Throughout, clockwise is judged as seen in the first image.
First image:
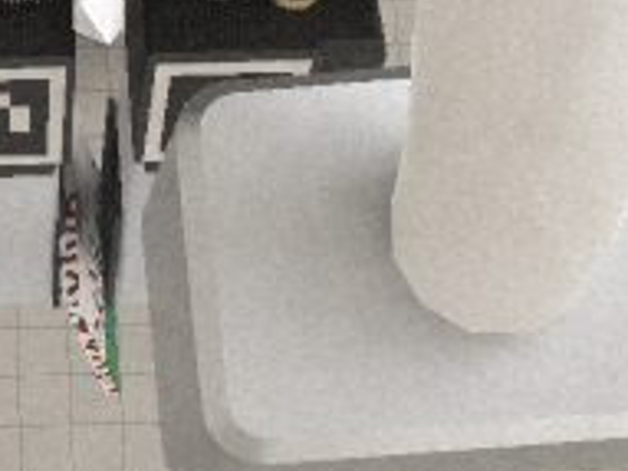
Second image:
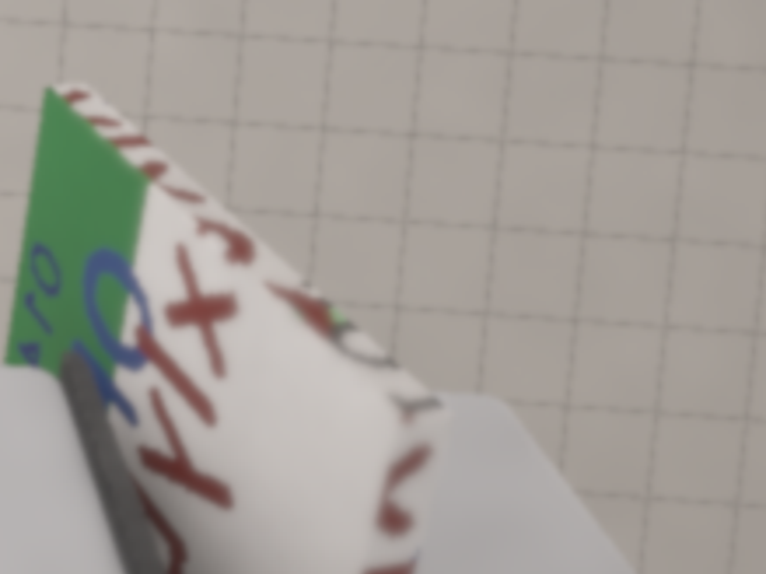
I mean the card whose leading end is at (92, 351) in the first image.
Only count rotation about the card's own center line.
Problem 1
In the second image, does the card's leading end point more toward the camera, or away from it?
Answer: Toward
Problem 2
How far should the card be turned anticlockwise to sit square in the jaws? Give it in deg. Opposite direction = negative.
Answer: -16
